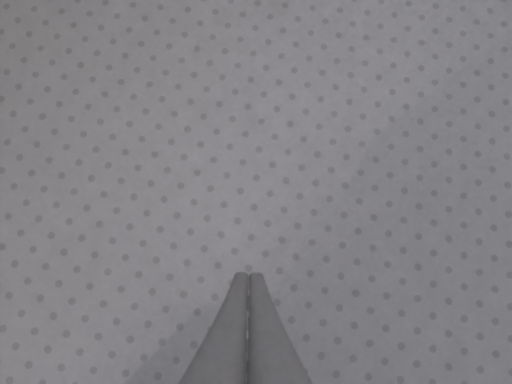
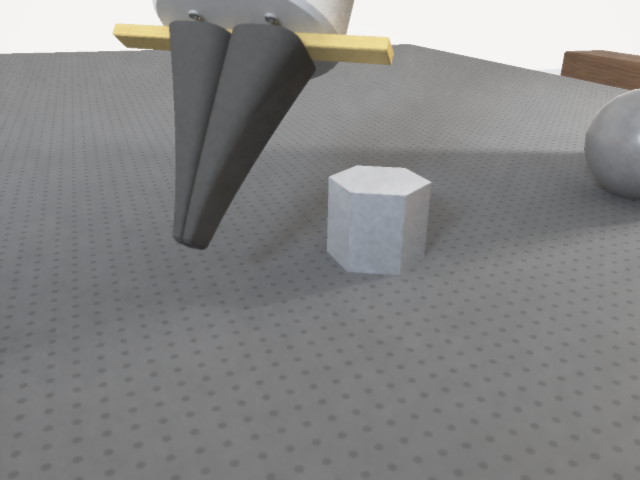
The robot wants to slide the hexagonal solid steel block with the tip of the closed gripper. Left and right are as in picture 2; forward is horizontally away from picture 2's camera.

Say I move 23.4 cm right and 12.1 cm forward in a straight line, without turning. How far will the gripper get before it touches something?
About 5.7 cm
